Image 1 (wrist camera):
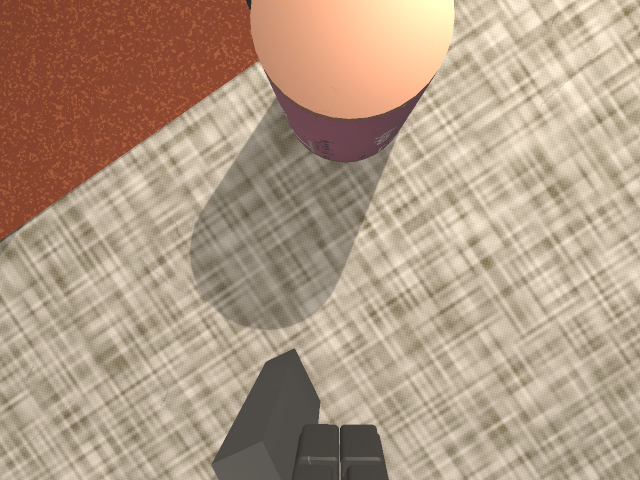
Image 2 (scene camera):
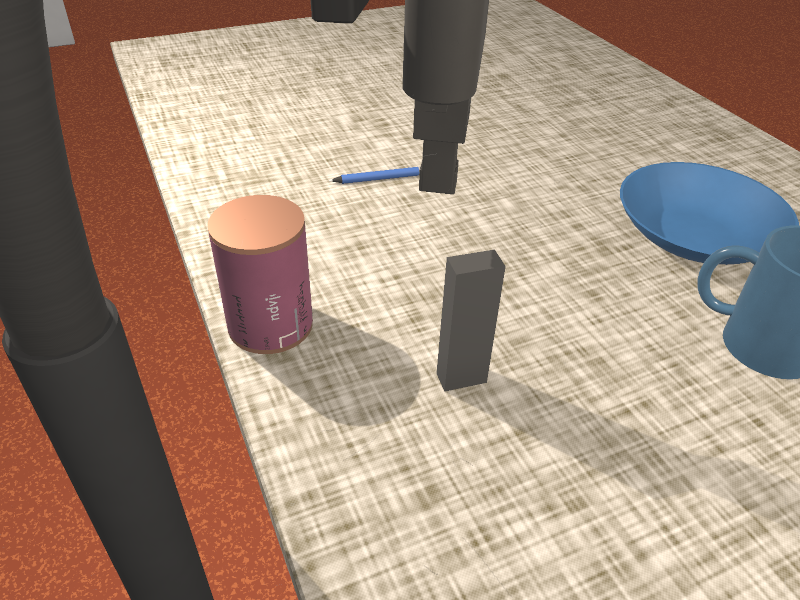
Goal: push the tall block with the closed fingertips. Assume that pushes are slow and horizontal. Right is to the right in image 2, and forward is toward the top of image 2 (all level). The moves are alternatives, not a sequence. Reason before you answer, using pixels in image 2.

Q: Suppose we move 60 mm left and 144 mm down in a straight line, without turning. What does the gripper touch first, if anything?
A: Path of the gripper's tip: [437, 185] to [355, 332]
Height above the table: 162 mm to 18 mm
Nothing is in the way.
Answer: Nothing

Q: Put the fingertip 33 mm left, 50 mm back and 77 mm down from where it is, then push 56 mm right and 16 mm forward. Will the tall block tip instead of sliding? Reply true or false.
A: Center of mass: [468, 324]
Path: [388, 314] to [465, 301]
The push is 85 mm up, and the edge of the base is 18 mm past the center of mass.
Tipping takes table friction over about 0.2, and most tables have more.
Answer: true

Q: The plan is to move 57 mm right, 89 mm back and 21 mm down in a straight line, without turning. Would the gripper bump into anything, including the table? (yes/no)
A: Path of the gripper's tip: [437, 185] to [533, 294]
Height above the table: 162 mm to 140 mm
Nothing is in the way.
Answer: no

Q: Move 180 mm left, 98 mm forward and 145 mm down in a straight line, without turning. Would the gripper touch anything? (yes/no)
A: Path of the gripper's tip: [437, 185] to [233, 258]
Height above the table: 162 mm to 17 mm
After 125 mm, a finger hits the can at [302, 212].
Answer: yes
